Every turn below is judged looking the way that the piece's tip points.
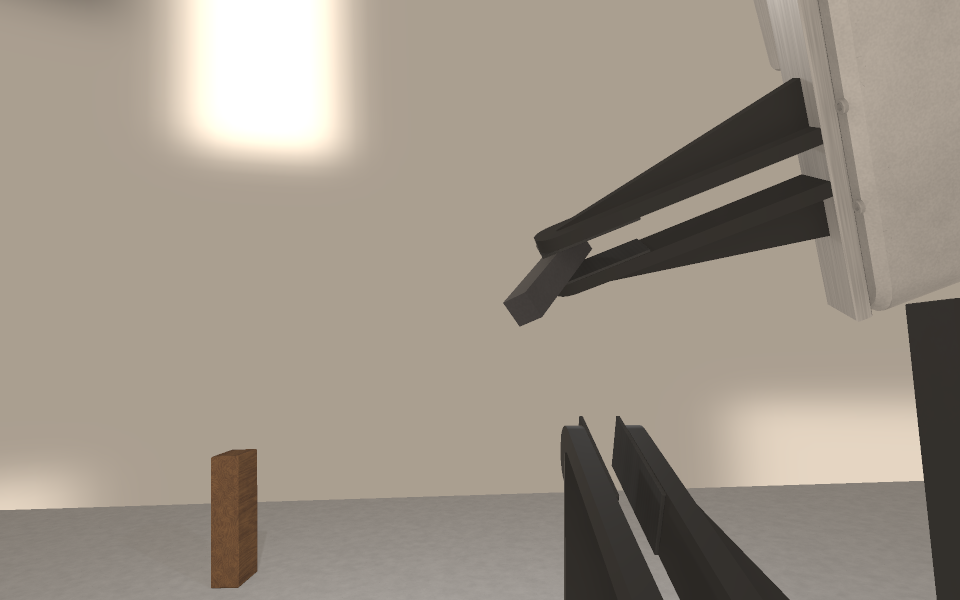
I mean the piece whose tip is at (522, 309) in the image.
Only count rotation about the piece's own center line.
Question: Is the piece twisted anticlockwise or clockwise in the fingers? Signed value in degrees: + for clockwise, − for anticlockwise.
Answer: 15
